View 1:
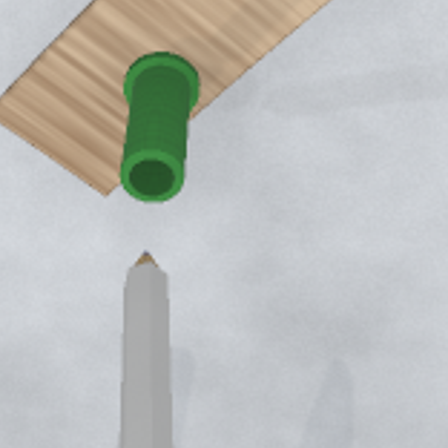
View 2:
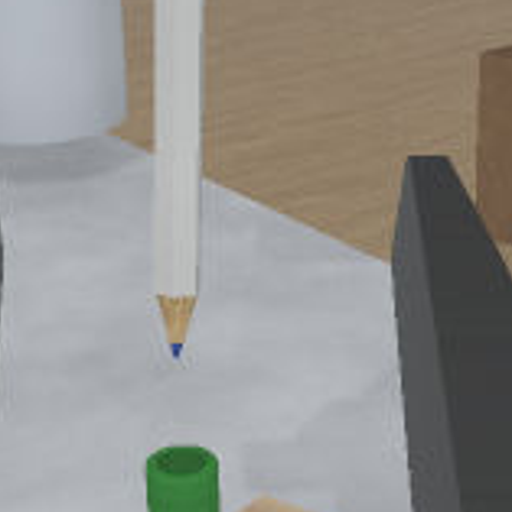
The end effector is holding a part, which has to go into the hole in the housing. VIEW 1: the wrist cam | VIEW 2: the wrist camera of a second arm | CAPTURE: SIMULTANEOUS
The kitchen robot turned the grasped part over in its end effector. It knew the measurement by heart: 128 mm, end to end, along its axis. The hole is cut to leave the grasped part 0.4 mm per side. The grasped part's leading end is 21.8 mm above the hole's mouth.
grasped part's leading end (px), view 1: [145, 252]
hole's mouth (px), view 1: [151, 178]
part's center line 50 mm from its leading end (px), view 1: [145, 398]
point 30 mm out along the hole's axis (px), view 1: [142, 265]
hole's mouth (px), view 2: [181, 461]
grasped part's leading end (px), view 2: [176, 357]
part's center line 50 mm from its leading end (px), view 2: [179, 59]
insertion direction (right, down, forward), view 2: [0.04, 0.92, 0.39]
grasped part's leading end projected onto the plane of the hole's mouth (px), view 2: [182, 470]
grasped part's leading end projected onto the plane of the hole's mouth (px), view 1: [152, 190]
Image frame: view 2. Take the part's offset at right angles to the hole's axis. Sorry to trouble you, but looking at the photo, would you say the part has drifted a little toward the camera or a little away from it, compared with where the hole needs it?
toward
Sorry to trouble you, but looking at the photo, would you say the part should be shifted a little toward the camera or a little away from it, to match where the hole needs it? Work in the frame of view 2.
away
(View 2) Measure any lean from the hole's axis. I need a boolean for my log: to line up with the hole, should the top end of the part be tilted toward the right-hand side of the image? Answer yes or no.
no
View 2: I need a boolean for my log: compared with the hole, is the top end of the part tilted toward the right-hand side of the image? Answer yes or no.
yes
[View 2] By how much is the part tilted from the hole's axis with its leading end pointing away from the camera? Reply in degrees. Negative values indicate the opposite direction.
-9.0
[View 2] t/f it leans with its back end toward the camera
false
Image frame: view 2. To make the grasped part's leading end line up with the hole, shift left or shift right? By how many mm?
0 mm
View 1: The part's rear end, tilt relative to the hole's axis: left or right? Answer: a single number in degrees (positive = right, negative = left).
2.6
